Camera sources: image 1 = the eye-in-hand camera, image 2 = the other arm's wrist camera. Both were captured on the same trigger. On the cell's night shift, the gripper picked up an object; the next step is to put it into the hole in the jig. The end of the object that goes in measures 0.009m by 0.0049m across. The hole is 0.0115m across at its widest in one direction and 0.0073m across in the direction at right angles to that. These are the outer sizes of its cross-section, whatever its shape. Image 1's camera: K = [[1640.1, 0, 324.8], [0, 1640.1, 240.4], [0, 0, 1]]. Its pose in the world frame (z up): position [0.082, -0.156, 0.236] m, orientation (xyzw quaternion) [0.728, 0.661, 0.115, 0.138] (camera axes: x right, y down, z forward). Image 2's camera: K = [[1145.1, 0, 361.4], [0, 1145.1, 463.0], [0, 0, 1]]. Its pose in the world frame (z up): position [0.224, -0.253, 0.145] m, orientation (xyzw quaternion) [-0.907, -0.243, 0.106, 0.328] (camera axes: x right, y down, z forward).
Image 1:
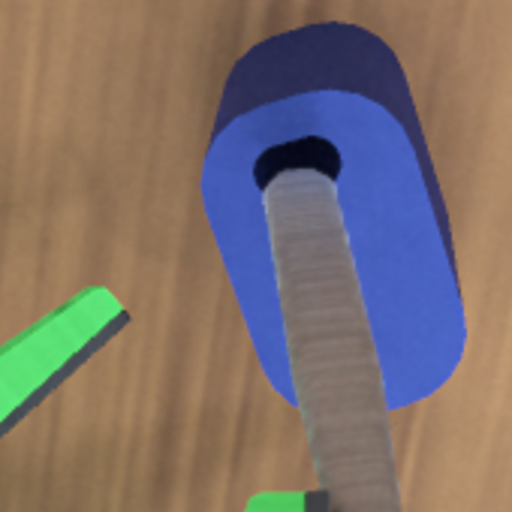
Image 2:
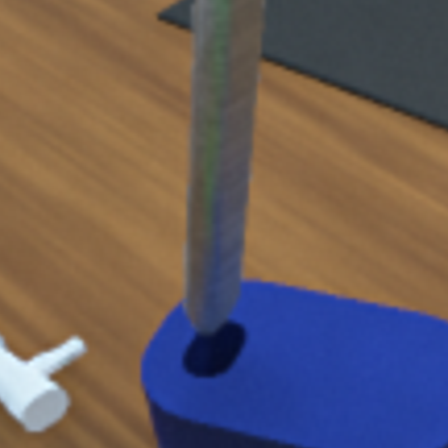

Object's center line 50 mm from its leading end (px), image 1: [342, 403]
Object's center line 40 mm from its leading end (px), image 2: [227, 43]
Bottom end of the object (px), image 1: [297, 179]
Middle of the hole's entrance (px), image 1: [297, 167]
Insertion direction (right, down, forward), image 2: [0.03, 0.65, 0.76]
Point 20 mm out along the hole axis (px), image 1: [292, 221]
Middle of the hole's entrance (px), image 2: [214, 348]

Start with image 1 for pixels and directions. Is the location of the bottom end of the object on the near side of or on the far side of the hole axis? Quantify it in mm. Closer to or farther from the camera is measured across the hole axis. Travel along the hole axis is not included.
0.0 mm

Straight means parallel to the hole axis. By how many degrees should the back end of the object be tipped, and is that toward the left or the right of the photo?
8°, toward the left.

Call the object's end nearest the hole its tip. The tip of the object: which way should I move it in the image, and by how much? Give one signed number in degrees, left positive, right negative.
-8°
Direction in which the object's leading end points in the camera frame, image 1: [-0.10, -0.47, 0.88]
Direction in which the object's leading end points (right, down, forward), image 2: [-0.14, 0.65, 0.74]
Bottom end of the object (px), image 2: [211, 322]

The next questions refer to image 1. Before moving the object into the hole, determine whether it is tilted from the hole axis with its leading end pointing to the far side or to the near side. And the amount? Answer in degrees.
Near side, 7°
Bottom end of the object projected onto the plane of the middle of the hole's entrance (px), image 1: [298, 168]
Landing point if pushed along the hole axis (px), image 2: [215, 347]

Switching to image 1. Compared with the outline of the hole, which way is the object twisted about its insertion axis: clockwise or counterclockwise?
It's twisted clockwise.
